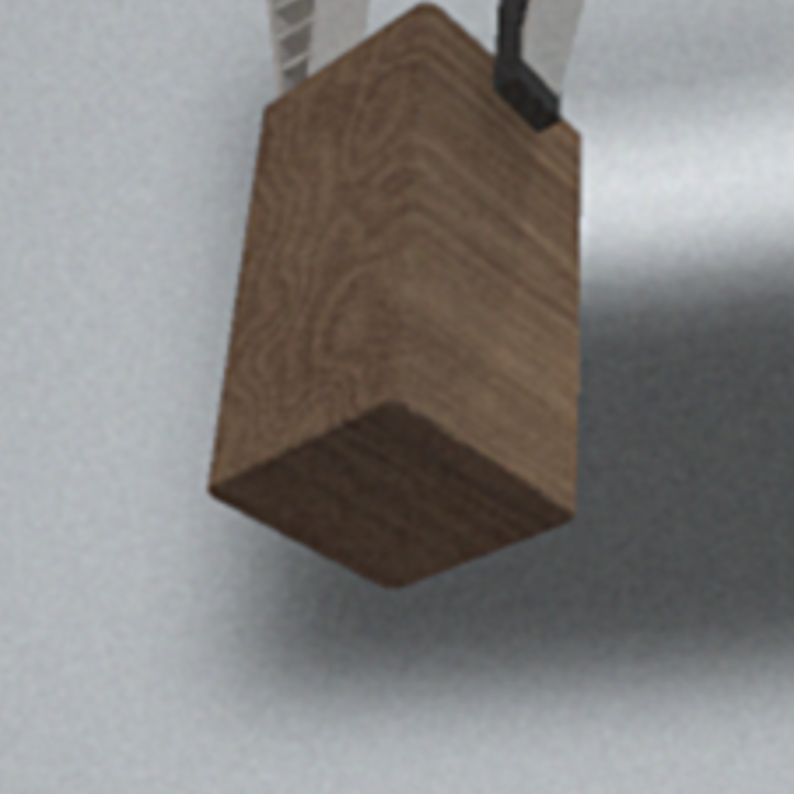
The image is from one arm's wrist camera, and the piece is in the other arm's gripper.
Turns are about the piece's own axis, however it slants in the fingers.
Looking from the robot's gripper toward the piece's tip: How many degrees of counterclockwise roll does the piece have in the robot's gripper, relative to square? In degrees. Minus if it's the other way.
-4.2
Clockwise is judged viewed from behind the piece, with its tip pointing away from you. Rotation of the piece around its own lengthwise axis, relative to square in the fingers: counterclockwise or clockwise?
Clockwise
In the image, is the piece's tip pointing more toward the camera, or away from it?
Toward
